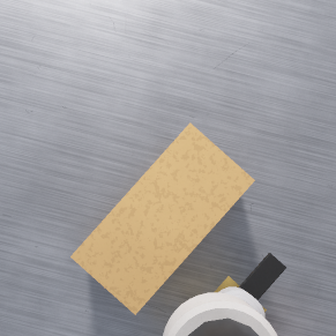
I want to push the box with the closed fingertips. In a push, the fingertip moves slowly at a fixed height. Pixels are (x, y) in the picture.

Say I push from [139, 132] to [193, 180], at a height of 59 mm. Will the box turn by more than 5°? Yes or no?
Yes
